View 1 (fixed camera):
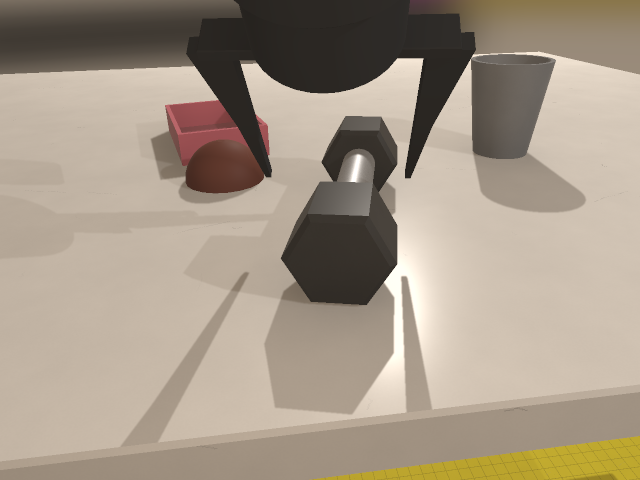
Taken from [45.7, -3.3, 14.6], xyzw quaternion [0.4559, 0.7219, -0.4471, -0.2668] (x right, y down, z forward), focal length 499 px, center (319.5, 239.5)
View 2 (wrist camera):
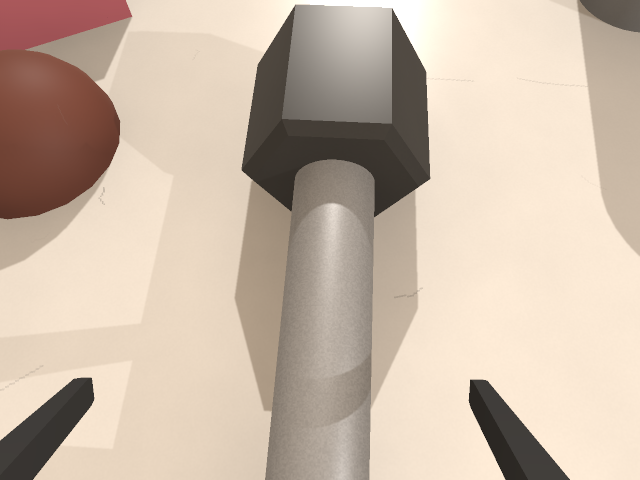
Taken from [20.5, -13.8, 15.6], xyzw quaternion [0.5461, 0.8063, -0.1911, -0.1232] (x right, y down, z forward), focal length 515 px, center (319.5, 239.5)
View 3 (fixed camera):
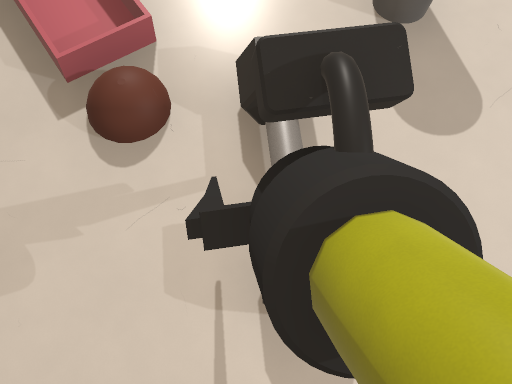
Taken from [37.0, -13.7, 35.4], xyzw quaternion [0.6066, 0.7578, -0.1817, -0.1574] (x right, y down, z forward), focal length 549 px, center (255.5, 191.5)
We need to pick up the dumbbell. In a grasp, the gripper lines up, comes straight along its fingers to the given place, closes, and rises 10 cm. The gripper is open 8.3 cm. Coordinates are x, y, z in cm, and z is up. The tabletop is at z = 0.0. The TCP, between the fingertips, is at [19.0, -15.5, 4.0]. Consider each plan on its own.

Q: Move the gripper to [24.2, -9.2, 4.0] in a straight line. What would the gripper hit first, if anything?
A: The dumbbell

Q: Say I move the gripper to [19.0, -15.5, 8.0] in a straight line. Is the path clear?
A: Yes.

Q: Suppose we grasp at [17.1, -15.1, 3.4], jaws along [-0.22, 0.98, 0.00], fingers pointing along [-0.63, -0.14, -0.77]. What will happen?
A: It slips out of the fingers as they lift.

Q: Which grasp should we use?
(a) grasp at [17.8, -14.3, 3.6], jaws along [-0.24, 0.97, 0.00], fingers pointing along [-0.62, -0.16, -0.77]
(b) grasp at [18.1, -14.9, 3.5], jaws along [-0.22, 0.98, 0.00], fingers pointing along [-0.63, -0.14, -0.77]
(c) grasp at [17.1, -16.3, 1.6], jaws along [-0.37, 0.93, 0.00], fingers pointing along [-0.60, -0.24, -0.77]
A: (c)

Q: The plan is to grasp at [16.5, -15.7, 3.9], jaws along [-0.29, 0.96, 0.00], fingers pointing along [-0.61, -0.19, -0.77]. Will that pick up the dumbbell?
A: No

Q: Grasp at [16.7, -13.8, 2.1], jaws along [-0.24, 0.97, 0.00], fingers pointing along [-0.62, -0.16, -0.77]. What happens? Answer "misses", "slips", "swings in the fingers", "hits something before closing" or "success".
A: success
